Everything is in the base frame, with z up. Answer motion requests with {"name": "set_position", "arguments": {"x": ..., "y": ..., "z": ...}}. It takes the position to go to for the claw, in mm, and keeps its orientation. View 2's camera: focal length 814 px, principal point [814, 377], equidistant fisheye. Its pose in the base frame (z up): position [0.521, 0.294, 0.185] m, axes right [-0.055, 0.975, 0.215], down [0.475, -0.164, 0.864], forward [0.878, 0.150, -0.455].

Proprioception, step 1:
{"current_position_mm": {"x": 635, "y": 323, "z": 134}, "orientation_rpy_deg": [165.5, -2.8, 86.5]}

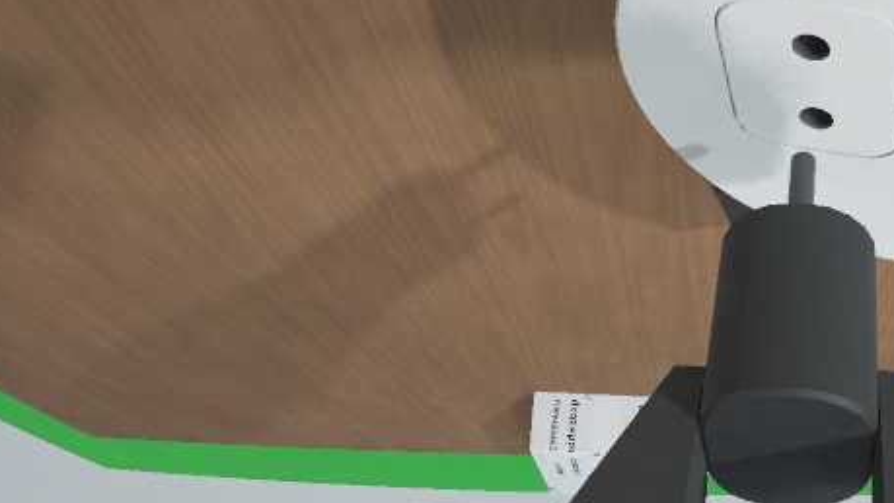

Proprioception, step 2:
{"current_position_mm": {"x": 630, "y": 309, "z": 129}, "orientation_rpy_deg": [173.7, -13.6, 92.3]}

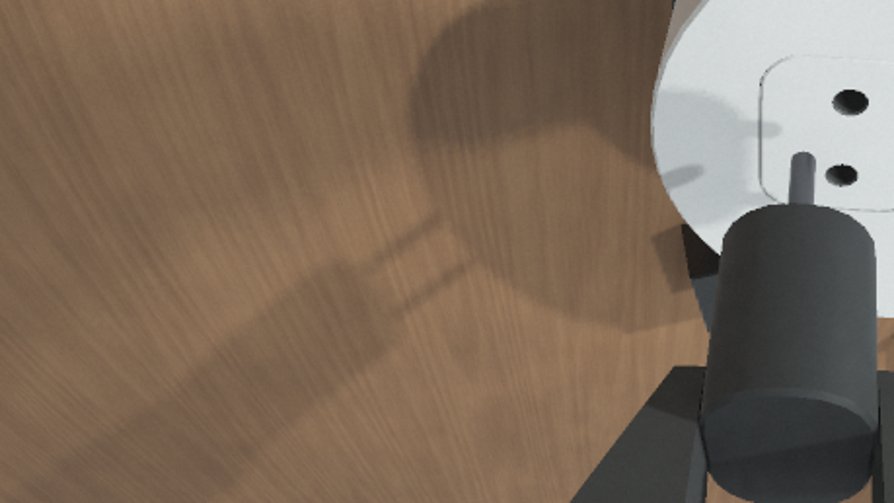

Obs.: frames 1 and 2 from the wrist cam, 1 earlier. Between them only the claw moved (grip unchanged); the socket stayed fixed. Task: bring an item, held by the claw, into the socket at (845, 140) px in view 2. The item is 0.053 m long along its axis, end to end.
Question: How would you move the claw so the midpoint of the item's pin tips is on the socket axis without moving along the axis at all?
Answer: {"name": "set_position", "arguments": {"x": 623, "y": 316, "z": 131}}
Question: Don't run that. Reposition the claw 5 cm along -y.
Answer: {"name": "set_position", "arguments": {"x": 630, "y": 259, "z": 129}}
